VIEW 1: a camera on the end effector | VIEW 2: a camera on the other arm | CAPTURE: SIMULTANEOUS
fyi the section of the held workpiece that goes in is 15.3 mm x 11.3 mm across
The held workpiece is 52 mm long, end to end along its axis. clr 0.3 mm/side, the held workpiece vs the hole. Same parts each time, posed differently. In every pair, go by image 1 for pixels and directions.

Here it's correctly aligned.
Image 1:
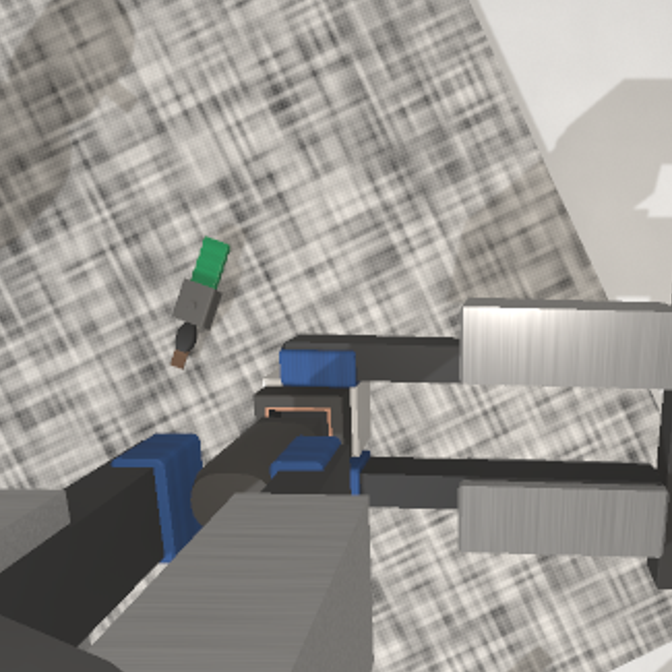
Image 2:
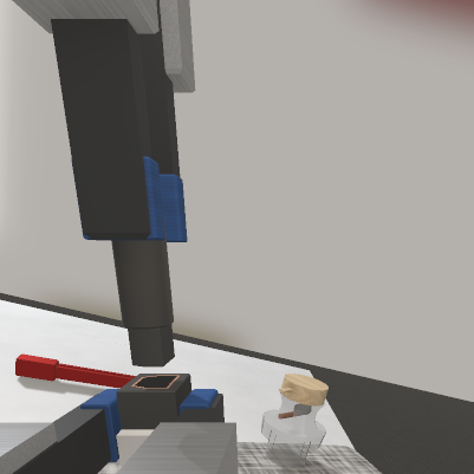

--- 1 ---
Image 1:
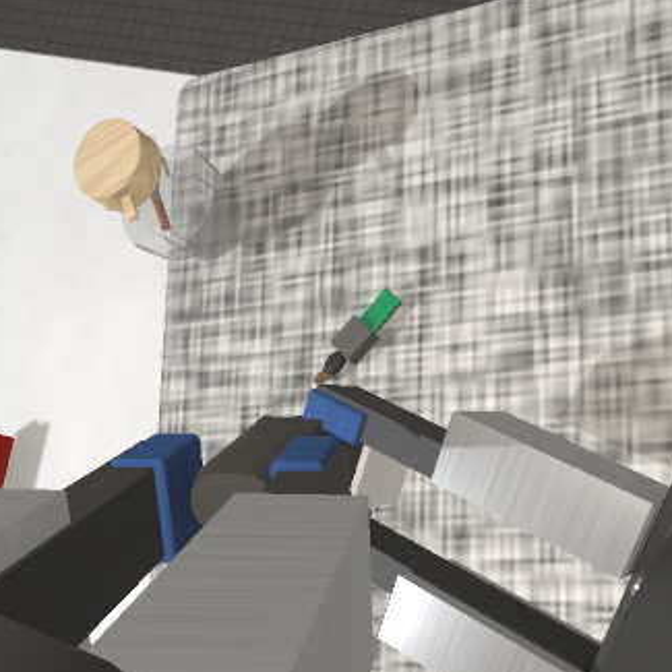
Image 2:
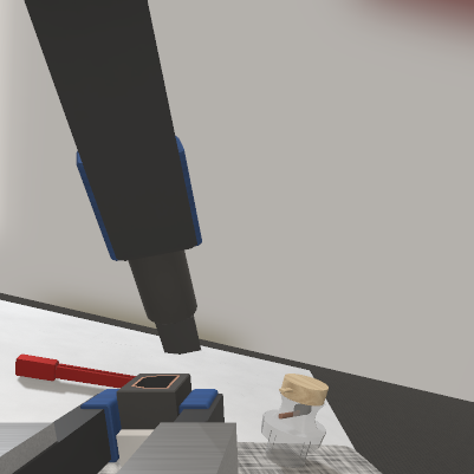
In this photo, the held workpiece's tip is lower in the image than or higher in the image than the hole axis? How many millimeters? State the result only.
higher, 7.0 mm

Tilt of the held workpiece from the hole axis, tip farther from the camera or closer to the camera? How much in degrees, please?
farther, 25°

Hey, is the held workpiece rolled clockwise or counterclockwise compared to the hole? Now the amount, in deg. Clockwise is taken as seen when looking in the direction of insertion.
counterclockwise, 15°

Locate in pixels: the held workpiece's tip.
(293, 438)

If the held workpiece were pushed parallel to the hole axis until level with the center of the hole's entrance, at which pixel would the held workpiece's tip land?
(332, 435)

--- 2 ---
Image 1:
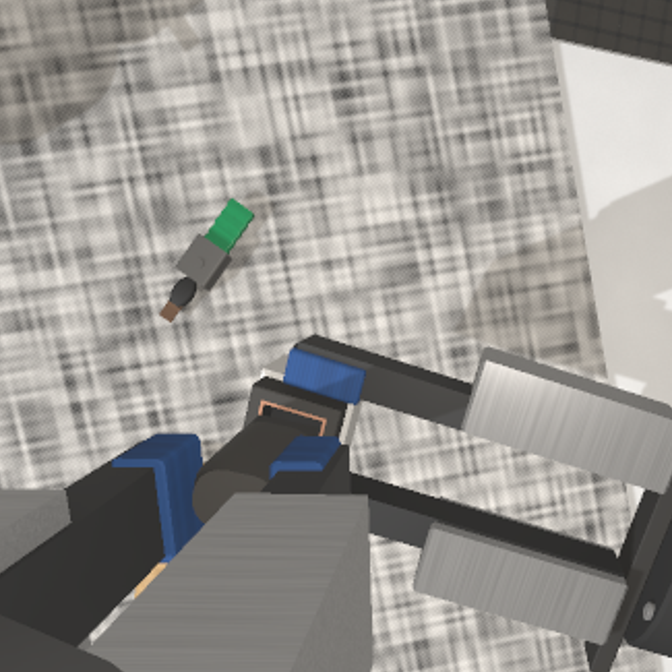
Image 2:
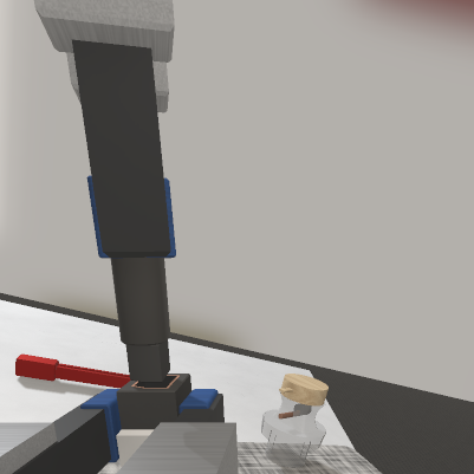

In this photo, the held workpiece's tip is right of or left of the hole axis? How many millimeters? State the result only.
left, 0.3 mm

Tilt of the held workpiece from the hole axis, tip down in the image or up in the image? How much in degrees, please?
down, 1°

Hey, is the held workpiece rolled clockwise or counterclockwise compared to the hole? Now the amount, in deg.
counterclockwise, 4°

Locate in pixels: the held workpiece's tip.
(285, 441)

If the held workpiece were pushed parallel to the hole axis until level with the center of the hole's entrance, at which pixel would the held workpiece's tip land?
(287, 439)

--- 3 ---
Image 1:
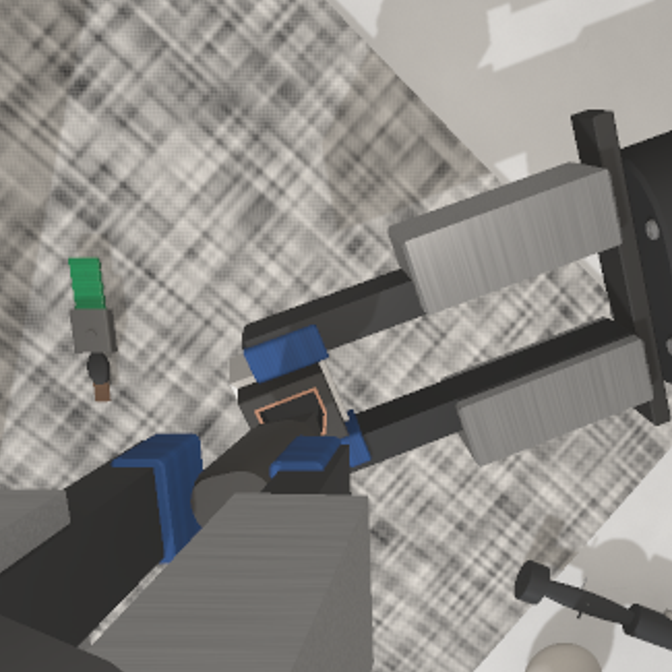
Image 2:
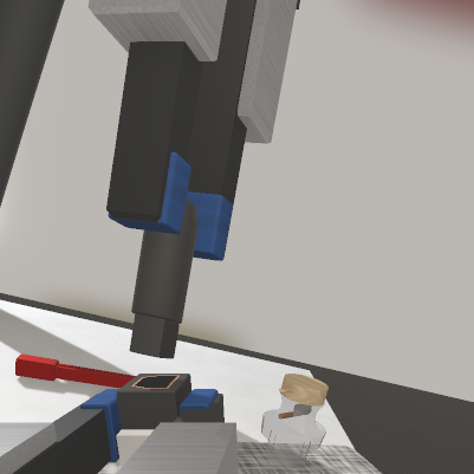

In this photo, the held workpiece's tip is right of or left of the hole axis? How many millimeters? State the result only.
left, 1.4 mm

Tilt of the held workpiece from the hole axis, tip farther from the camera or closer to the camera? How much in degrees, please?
farther, 9°

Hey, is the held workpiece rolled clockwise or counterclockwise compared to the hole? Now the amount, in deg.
clockwise, 5°

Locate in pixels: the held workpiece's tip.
(293, 438)

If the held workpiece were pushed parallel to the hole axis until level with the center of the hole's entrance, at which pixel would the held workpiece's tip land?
(291, 426)
